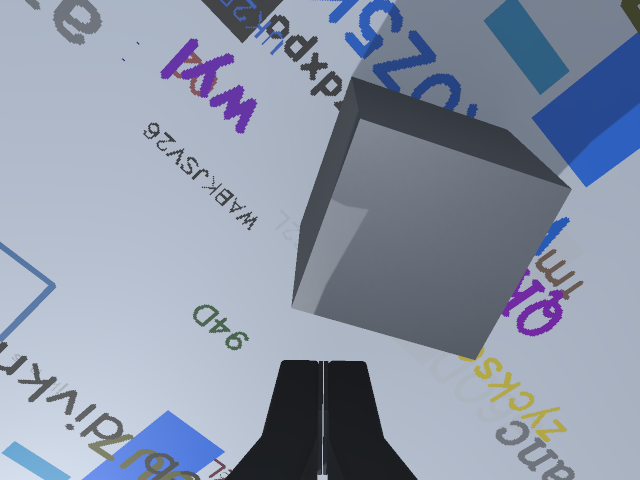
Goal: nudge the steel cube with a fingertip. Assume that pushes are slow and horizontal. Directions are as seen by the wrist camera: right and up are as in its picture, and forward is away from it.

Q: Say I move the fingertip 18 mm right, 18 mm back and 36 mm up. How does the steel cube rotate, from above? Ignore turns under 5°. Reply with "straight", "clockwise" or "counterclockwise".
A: counterclockwise
